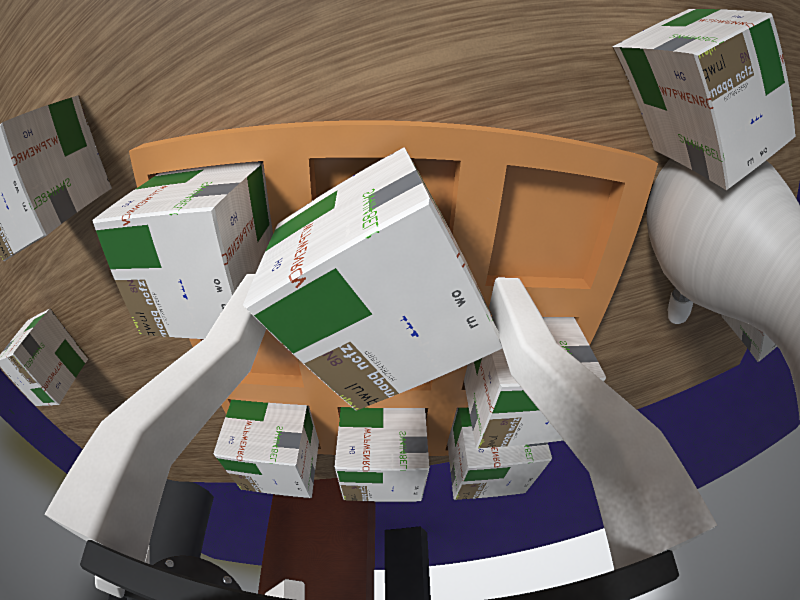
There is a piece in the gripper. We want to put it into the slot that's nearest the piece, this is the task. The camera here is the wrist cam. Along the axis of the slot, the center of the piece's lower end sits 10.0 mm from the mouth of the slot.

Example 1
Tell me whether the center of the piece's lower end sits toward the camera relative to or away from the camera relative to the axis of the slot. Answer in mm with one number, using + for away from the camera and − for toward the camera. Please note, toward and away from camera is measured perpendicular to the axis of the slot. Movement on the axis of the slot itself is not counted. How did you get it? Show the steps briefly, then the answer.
Leading end at (376, 240), slot at (383, 225)
Gap along the axis ≈ 10.0 mm
Pushed straight in, it lands at (377, 228)
Its miss has a component of 3.5 px away from the camera
Scale that way ≈ 2.29 px/mm
Offset = 3.5 / 2.29 = 1.5 mm
Answer: 1.5
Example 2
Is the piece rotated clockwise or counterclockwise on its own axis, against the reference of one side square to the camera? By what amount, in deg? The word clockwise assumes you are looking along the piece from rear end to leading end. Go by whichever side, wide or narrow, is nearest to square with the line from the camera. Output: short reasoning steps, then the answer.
Across its leading end, its midline runs from (321, 271) to (436, 208)
Square to the camera, that would run from (309, 247) to (442, 235)
So it's rolled about 26° counterclockwise
Answer: 26° counterclockwise
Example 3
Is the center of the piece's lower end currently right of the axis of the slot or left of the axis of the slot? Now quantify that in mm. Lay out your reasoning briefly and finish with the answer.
Leading end at (376, 240), slot at (383, 225)
Gap along the axis ≈ 10.0 mm
Pushed straight in, it lands at (377, 228)
Its miss has a component of 6.2 px left
Scale that way ≈ 2.56 px/mm
Offset = 6.2 / 2.56 = 2.4 mm
Answer: 2.4 mm left
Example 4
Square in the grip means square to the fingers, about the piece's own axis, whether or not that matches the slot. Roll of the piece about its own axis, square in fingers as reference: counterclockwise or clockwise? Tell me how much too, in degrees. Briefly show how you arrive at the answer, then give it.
Across its leading end, its midline runs from (321, 271) to (436, 208)
Square in the fingers, that would run from (308, 242) to (442, 239)
So it's rolled about 31° counterclockwise
Answer: 31° counterclockwise
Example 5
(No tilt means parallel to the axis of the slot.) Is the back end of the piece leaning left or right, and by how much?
Right, 4°
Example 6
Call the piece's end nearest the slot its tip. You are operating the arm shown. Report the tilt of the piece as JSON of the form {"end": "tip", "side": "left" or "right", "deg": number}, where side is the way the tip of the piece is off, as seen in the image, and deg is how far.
{"end": "tip", "side": "left", "deg": 4}
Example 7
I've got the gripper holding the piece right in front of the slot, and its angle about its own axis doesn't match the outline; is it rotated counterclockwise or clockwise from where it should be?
It's rotated 31° counterclockwise from where it should be.
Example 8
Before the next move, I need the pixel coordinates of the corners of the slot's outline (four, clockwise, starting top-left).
(308, 158), (460, 160), (446, 285), (319, 283)
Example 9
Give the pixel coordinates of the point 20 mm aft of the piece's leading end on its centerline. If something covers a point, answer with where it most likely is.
(378, 269)
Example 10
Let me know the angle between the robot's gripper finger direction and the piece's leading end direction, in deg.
4
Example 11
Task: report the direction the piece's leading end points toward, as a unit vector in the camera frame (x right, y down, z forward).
[-0.10, -0.60, 0.79]
